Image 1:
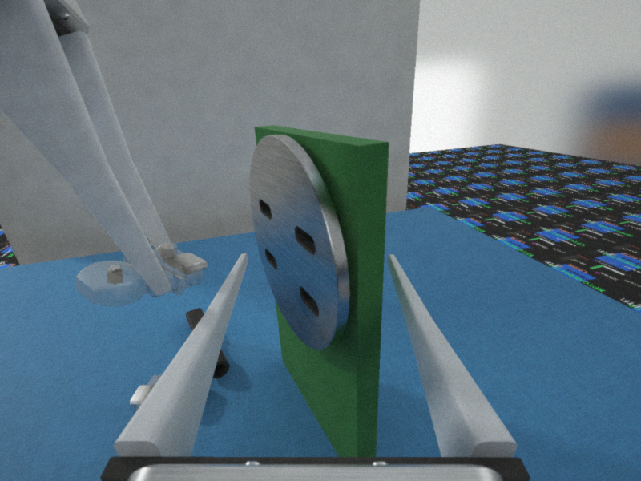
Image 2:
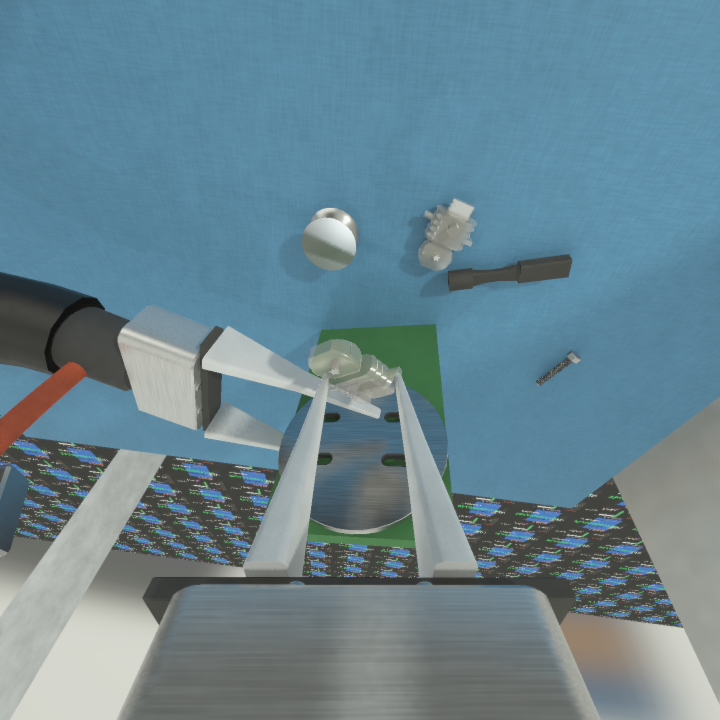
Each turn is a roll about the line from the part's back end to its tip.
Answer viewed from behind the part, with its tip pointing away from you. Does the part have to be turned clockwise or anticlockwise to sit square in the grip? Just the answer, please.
Anticlockwise

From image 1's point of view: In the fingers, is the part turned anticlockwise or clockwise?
Clockwise
